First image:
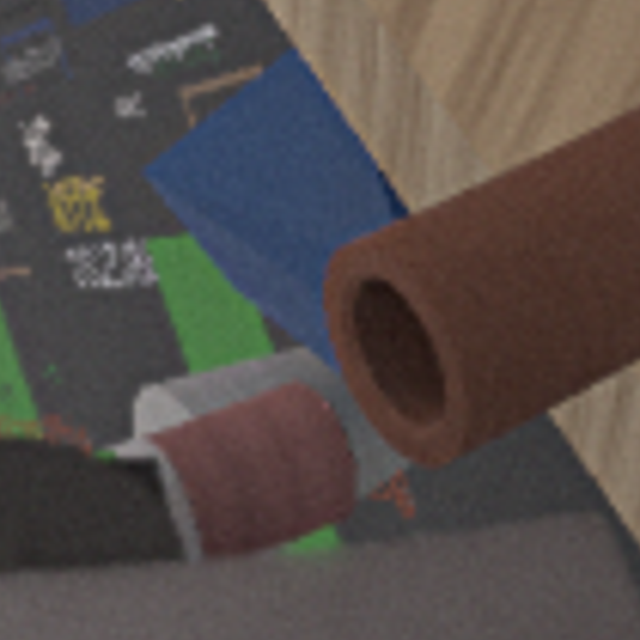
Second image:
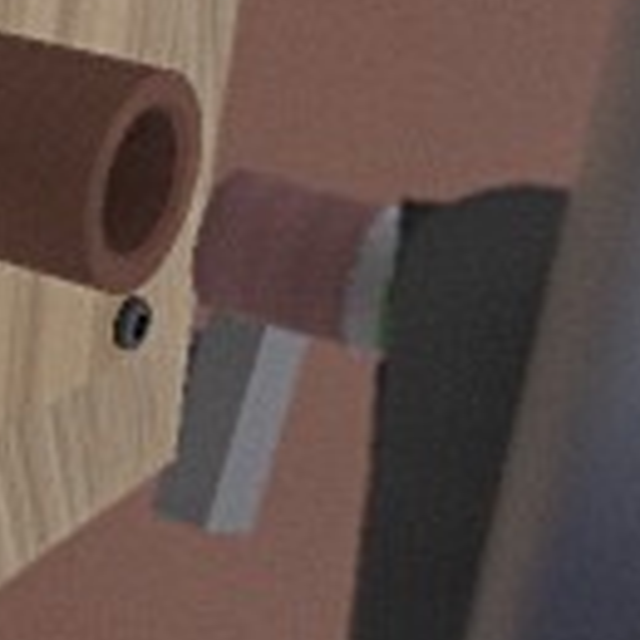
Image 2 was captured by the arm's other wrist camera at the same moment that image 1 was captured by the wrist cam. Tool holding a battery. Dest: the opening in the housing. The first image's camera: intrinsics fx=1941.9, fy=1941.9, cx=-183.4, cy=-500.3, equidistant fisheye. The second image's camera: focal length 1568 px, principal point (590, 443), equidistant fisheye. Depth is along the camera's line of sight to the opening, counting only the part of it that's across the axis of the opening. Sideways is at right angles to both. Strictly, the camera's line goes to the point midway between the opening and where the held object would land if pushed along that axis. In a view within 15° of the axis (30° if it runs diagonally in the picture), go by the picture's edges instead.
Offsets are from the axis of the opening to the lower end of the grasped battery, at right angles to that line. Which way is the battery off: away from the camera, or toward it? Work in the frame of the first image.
toward

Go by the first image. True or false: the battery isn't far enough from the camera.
True

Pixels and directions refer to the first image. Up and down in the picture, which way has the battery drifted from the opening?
Down

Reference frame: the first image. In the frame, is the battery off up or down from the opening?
down
